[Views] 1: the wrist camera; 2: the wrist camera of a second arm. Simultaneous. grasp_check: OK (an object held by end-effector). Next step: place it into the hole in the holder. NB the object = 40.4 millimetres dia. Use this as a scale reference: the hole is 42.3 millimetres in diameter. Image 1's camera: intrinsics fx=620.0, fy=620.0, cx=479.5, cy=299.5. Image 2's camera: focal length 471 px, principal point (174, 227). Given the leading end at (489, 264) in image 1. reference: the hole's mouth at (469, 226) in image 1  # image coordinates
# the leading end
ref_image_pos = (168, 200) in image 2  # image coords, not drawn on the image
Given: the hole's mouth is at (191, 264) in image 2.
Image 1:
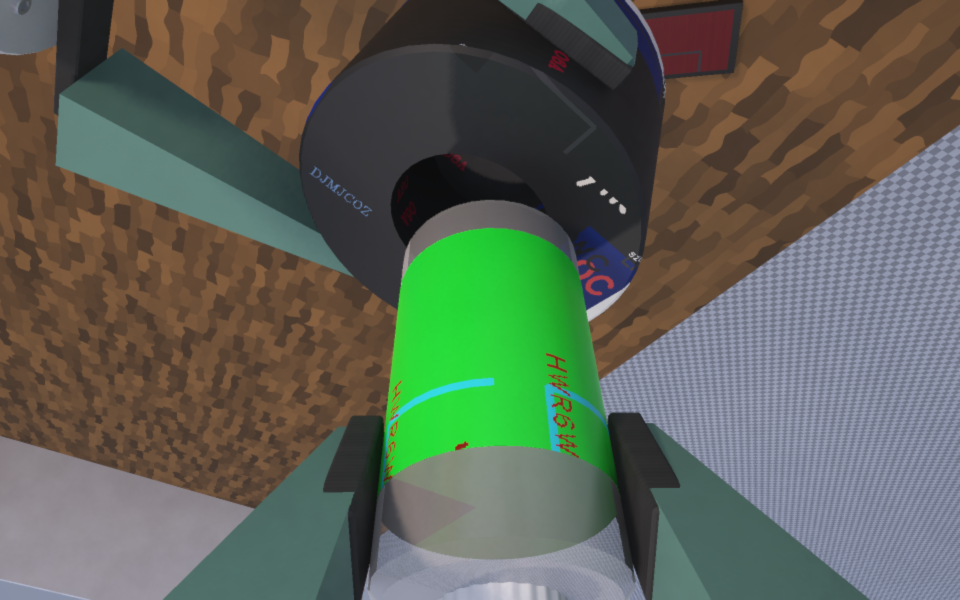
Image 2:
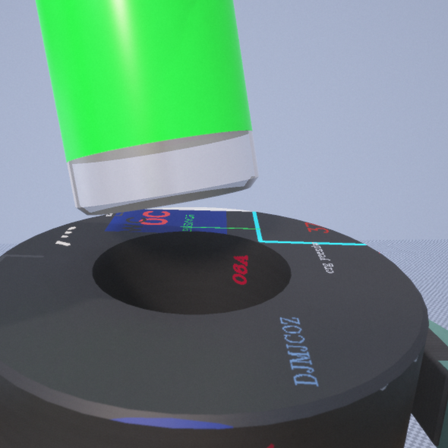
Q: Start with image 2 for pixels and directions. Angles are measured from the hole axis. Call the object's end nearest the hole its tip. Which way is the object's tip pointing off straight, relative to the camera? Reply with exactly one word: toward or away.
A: toward
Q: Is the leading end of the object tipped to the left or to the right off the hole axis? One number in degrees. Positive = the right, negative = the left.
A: 9
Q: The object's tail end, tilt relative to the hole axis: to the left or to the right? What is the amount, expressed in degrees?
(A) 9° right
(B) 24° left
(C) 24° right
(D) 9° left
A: D
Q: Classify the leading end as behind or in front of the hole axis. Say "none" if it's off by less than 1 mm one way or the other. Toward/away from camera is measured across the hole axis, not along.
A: Behind
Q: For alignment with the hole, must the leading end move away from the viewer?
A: No
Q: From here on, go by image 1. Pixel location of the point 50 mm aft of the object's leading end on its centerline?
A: (496, 450)
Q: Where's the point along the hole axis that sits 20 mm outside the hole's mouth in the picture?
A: (445, 279)
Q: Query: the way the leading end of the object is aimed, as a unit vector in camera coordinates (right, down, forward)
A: [-0.01, -0.71, 0.70]
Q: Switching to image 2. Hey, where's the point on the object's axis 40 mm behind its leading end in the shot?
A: (137, 14)
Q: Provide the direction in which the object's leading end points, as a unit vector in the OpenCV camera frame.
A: [0.17, 0.98, 0.11]
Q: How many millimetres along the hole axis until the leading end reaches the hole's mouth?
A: 12 mm
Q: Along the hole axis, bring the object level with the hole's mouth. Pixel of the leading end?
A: (169, 251)
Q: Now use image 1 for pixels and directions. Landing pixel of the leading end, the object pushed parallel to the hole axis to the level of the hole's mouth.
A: (502, 232)
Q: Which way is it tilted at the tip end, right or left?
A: left
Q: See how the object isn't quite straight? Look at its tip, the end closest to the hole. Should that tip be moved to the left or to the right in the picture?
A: Right
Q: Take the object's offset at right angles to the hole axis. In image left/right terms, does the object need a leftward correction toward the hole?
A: Yes
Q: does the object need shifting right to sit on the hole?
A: no
